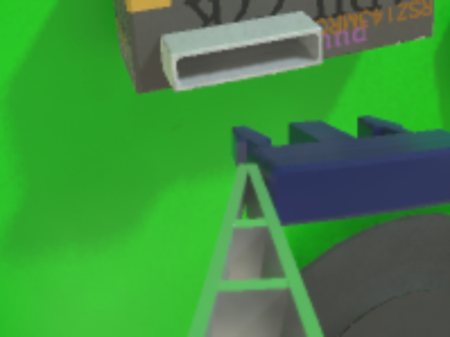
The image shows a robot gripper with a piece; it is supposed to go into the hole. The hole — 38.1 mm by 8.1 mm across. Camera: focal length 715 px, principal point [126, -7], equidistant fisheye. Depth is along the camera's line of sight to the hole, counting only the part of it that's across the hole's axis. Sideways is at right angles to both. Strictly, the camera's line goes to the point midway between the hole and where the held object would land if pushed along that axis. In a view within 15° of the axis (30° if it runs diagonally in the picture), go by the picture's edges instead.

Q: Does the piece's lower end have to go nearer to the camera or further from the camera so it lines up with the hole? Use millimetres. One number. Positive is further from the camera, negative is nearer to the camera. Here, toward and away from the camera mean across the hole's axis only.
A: -7.8
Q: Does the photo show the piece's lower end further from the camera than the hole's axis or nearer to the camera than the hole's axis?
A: further
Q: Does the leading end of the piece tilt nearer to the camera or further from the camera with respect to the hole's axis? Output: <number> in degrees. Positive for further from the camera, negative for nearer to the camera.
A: 17.7
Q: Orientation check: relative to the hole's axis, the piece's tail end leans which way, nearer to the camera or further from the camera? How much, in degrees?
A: nearer, 17.7°
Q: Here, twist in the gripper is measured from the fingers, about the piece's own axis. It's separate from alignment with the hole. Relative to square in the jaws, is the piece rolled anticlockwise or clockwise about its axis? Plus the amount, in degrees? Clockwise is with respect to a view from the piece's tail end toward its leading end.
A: anticlockwise, 2.3°
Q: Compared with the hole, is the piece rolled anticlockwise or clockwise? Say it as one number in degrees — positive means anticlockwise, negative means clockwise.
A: -6.3
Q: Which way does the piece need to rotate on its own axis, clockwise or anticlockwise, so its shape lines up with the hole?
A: anticlockwise
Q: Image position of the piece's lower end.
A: [303, 136]
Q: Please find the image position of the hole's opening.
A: [249, 59]
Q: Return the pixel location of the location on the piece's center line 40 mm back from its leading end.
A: [374, 177]
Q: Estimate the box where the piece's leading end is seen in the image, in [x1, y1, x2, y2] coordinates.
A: [231, 115, 371, 158]
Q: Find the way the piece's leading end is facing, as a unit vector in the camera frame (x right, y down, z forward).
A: [-0.07, 0.01, 1.00]
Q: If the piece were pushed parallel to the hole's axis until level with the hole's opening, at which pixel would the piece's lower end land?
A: [262, 83]
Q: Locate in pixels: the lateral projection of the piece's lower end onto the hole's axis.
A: [291, 110]
